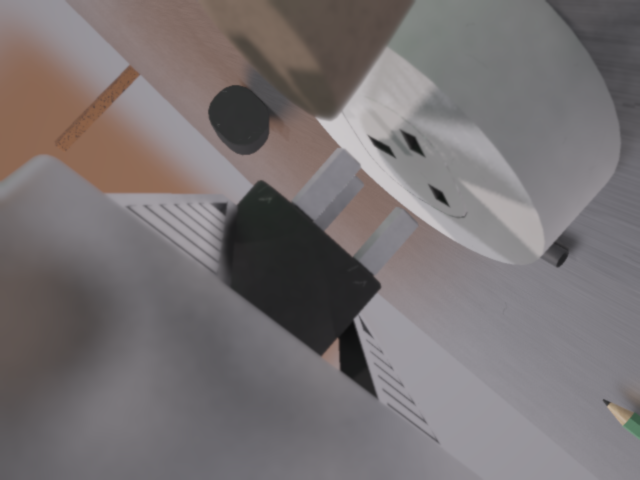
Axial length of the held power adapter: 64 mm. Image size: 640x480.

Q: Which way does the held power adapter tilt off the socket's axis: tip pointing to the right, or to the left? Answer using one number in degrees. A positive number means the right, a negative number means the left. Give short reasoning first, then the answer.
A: Tip at [365, 181]
30 mm back along its center line: [290, 267]
If it were straight, that would be at [287, 265]
The difference has a component of 3.4 px to the right
At about 3.84 px/mm, that's 3.4 / 3.84 = 0.9 mm
Its rear end leans asin(0.9 / 30) = 2° that way, so its tip points to the left
So: -2

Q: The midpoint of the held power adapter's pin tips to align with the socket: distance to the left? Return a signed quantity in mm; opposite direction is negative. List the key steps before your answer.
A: Tip at [365, 181], socket at [400, 156]
Gap along the axis ≈ 10.5 mm
Pushed straight in, it lands at [392, 152]
Its miss has a component of 9.0 px to the left
Scale that way ≈ 3.82 px/mm
Offset = 9.0 / 3.82 = 2.4 mm
So: -2.4

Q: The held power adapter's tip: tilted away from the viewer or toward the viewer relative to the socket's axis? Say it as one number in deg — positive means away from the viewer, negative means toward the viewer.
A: -2

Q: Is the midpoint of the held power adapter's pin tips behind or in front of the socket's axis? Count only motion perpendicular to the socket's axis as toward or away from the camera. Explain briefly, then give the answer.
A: Tip at [365, 181], socket at [400, 156]
Gap along the axis ≈ 10.5 mm
Pushed straight in, it lands at [392, 152]
Its miss has a component of 2.0 px away from the viewer
Scale that way ≈ 1.09 px/mm
Offset = 2.0 / 1.09 = 1.8 mm
So: Behind

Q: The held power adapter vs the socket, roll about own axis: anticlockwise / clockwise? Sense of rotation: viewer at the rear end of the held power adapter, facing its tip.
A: Anticlockwise
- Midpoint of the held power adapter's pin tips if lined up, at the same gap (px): [373, 186]
